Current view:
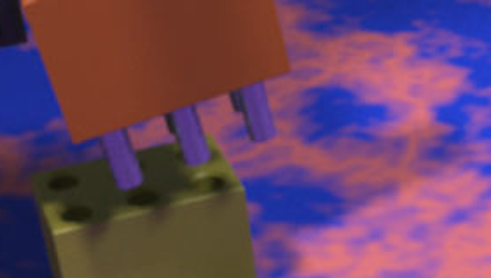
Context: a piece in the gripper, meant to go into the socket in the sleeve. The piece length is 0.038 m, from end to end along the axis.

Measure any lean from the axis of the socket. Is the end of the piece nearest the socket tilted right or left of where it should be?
right
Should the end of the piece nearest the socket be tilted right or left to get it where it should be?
left
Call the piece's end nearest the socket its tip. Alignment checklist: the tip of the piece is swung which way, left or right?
right
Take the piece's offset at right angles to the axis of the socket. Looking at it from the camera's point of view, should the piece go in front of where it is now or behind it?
behind
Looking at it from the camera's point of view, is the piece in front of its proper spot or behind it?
front
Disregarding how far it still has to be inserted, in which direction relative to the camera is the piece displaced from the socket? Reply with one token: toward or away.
toward
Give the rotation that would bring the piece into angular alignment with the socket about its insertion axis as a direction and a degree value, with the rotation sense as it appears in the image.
anticlockwise 2 deg
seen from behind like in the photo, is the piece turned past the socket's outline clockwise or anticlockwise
clockwise
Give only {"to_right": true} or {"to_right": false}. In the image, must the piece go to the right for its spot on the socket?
{"to_right": false}
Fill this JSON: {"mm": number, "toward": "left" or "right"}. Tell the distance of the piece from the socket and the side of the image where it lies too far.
{"mm": 10.4, "toward": "right"}
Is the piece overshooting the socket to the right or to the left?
right
